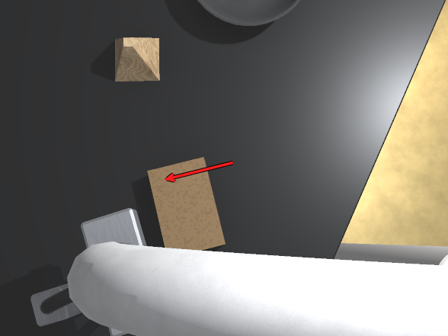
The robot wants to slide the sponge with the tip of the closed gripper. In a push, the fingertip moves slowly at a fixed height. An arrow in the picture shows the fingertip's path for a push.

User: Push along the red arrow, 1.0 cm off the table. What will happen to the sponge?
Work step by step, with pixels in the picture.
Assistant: The push goes from [232, 162] to [167, 179].
In the picture, it goes mostly left.
The center of mass is at [186, 207].
The push's line passes above the center of mass.
Pushing left, above the center of mass, turns it counterclockwise.
Answer: It slides, and turns counterclockwise by about 40° (seen from above).
